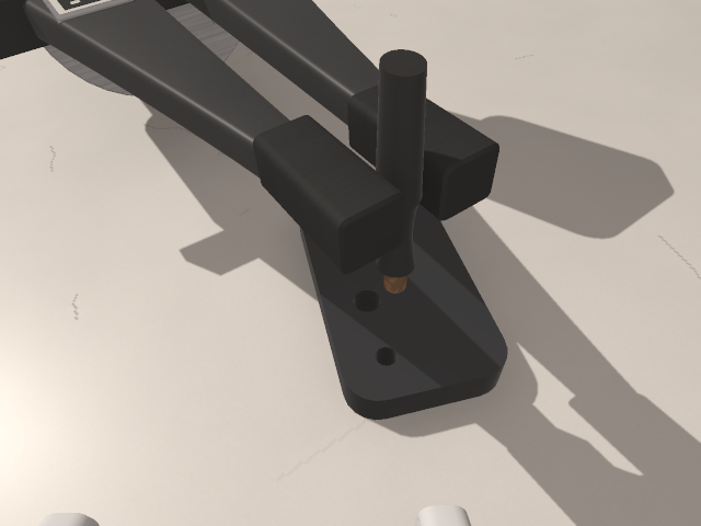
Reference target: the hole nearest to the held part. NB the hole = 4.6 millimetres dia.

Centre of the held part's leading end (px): (395, 285)
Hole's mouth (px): (386, 356)
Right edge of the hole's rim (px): (396, 357)
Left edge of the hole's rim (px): (375, 355)
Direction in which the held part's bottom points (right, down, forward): [0.05, 0.67, 0.74]
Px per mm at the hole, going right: 4.7
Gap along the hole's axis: 24.9 mm
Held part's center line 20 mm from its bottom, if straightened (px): (401, 199)
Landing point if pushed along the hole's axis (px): (389, 359)
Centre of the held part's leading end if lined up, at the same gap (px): (391, 281)
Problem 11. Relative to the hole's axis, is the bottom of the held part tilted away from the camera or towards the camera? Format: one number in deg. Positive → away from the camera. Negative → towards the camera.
0.6
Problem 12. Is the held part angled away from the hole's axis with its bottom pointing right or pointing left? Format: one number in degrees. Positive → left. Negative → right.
-1.4
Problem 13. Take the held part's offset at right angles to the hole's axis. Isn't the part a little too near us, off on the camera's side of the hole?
Yes
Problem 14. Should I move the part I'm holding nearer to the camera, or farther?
I should move it farther.
